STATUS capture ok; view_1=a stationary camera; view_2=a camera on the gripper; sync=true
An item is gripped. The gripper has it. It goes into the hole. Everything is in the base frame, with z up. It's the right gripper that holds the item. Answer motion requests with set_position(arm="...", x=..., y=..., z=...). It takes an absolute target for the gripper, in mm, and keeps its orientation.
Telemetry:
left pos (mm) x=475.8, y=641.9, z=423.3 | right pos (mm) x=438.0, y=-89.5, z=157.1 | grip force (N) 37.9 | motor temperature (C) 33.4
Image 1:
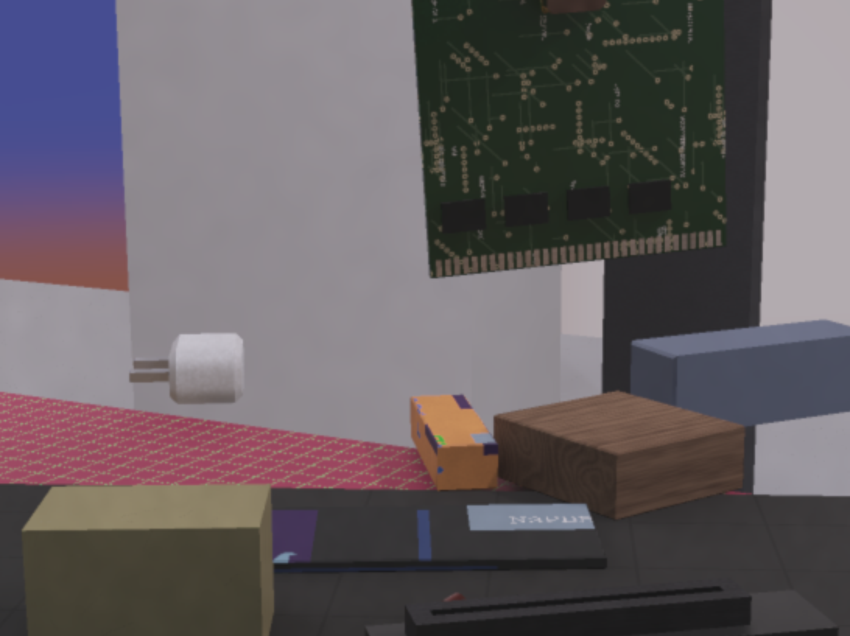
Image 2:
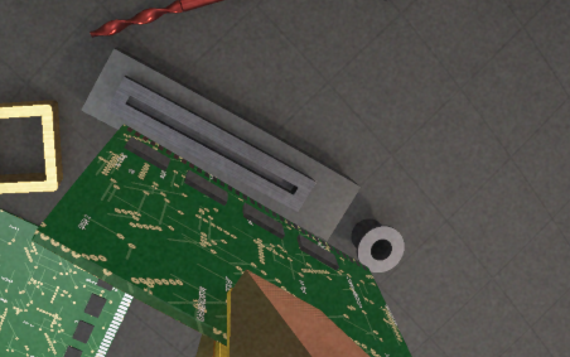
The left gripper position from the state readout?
x=475.8, y=641.9, z=423.3

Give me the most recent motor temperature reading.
33.4 C
